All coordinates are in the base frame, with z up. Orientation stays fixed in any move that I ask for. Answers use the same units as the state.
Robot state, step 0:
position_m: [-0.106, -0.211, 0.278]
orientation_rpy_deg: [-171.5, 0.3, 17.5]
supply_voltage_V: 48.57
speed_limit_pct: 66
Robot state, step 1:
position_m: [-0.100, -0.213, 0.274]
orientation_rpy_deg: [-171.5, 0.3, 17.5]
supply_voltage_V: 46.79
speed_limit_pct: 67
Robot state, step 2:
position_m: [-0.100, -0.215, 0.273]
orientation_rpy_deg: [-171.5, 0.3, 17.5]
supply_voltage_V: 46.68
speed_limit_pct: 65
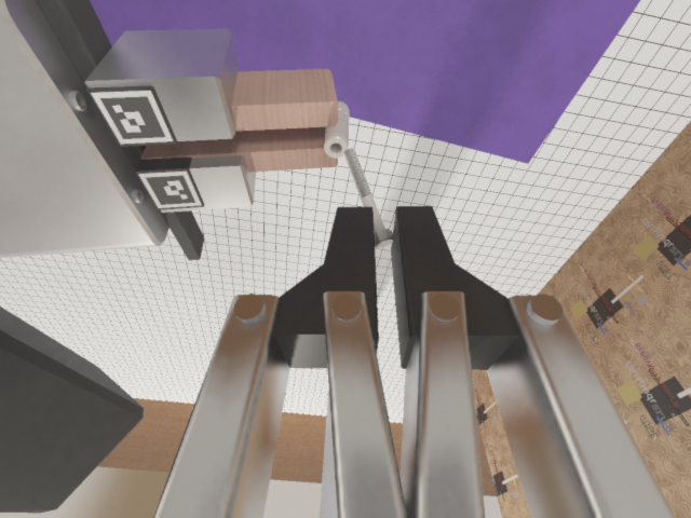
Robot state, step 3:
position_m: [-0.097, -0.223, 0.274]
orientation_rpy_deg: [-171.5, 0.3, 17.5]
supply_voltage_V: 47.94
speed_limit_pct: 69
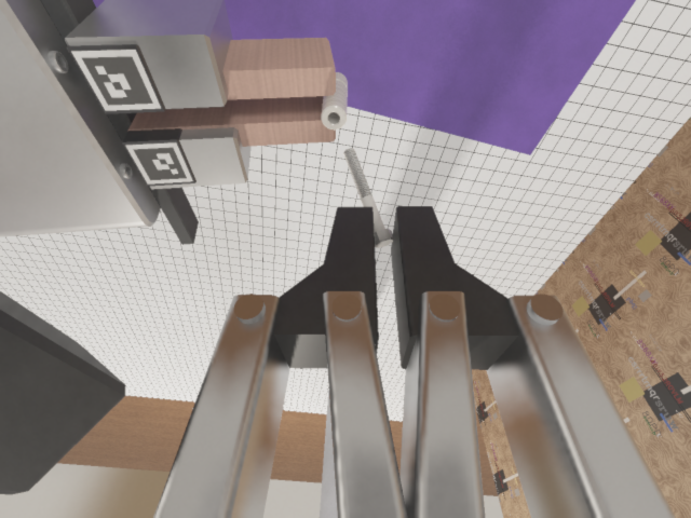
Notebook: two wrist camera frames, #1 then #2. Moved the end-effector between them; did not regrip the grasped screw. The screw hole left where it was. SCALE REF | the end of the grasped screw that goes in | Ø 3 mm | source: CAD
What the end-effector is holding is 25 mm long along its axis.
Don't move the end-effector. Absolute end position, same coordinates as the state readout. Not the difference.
[-0.097, -0.223, 0.274]
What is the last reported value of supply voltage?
47.94 V
